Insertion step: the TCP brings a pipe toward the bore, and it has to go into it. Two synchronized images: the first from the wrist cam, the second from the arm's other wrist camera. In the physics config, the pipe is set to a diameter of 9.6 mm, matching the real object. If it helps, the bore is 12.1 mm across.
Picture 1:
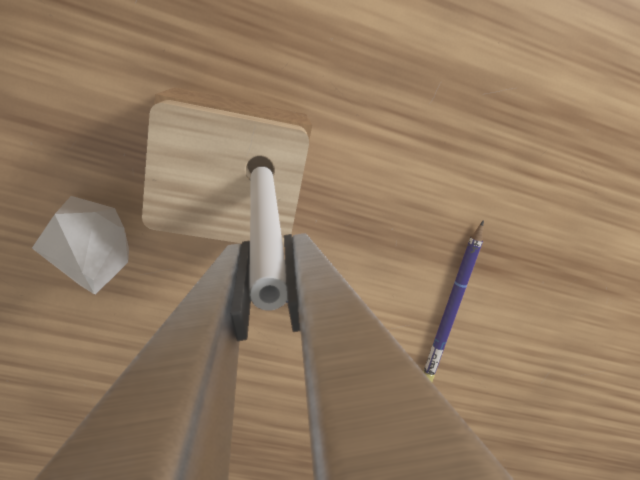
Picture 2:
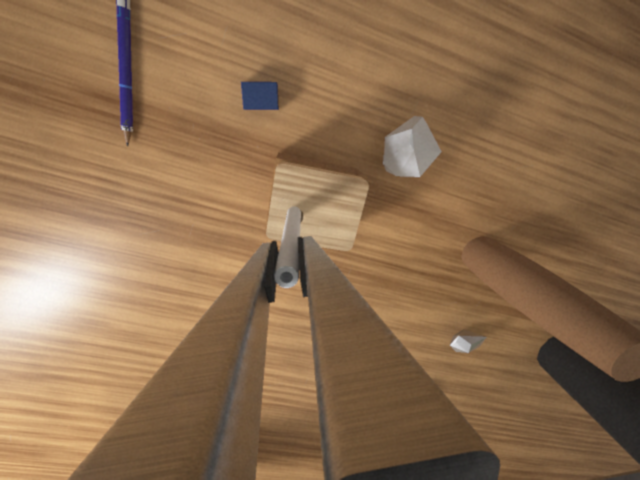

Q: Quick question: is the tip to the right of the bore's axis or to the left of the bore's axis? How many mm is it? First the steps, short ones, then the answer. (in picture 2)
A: Tip at (294, 213), bore at (295, 217)
Gap along the axis ≈ 0.4 mm
Pushed straight in, it lands at (294, 212)
Its miss has a component of 1.0 px to the left
Scale that way ≈ 1.41 px/mm
Offset = 1.0 / 1.41 = 0.7 mm
So: Left, 0.7 mm

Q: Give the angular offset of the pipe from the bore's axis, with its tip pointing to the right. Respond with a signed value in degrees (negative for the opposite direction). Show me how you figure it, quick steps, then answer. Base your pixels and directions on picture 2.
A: Tip at (294, 213)
50 mm back along its center line: (291, 236)
If it were straight, that would be at (295, 239)
The difference has a component of 3.6 px to the left
At about 1.83 px/mm, that's 3.6 / 1.83 = 2.0 mm
Its rear end leans asin(2.0 / 50) = 2° that way, so its tip points to the right
So: 2

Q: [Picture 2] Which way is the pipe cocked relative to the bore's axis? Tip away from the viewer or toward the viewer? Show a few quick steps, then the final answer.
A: Tip at (294, 213)
50 mm back along its center line: (291, 236)
If it were straight, that would be at (295, 239)
The difference has a component of 3.1 px toward the viewer
At about 1.69 px/mm, that's 3.1 / 1.69 = 1.8 mm
Its rear end leans asin(1.8 / 50) = 2° that way, so its tip points away from the viewer
So: Away

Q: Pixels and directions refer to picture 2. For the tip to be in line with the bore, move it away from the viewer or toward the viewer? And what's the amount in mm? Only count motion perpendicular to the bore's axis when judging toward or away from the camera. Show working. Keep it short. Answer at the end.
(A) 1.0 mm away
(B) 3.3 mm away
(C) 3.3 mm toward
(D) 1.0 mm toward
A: Picture 2: tip at (294, 213), bore at (295, 217)
Picture 1: tip at (261, 177), bore at (259, 170)
Let g be the gap along the axis, d the offset away from picture 2's camera, and s the offset to the right in picture 2
s ≈ -0.7 mm
In picture 2 it looks -3.0 mm out along the axis: 0.3 g + 0.95 d + 0.01 s = -3.0
In picture 1 it looks 3.1 mm out along the axis: 0.24 g - 0.96 d + 0.16 s = 3.1
Solving: g = 0.3 mm, d = -3.3 mm
So: B
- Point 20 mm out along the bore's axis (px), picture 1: (258, 182)
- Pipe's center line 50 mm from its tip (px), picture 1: (264, 220)
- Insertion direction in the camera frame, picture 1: [-0.09, -0.38, 0.92]
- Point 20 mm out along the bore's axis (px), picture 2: (295, 226)
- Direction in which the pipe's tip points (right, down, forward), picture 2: [-0.05, -0.34, 0.94]
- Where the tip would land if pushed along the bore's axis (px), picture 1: (261, 177)

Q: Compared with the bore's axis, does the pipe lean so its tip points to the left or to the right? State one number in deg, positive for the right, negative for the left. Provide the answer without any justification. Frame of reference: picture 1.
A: -2

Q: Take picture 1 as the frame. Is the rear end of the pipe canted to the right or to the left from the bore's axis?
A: Right

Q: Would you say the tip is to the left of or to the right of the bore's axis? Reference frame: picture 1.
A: Right
